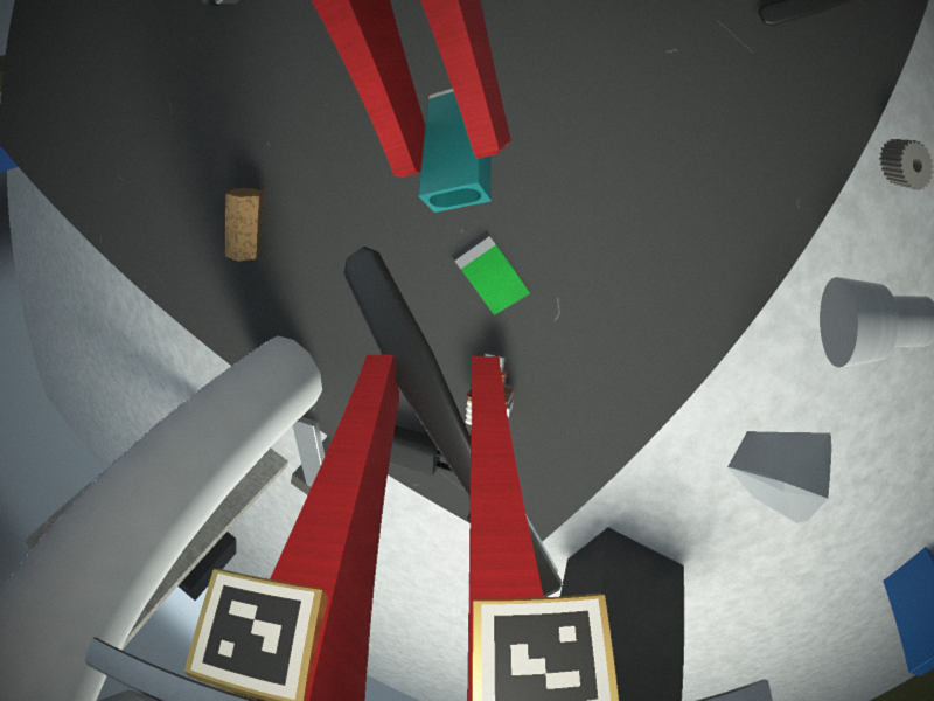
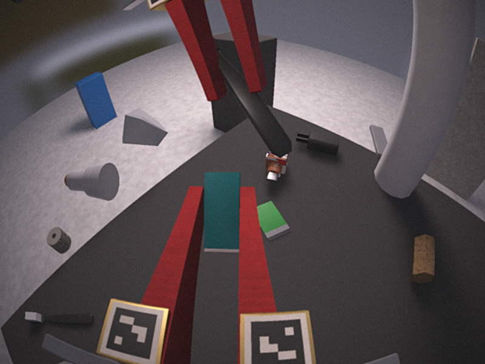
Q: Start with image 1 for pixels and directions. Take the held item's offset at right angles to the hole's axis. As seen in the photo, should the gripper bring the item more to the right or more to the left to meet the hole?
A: It should bring it more to the right.
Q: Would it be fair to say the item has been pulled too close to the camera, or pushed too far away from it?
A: pushed
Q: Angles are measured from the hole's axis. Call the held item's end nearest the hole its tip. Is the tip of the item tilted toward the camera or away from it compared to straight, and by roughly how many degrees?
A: Away from the camera, 17°
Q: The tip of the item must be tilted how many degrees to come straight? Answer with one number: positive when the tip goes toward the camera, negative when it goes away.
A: +17°
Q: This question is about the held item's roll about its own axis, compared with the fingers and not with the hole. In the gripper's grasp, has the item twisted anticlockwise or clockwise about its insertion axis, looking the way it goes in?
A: Anticlockwise
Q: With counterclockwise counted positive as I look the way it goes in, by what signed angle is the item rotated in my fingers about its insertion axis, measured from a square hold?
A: 17°
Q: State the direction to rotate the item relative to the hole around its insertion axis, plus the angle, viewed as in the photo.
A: counterclockwise, 9°
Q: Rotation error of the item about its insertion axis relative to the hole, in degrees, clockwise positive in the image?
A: +9
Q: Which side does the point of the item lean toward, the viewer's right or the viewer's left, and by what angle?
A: The viewer's left, 27°
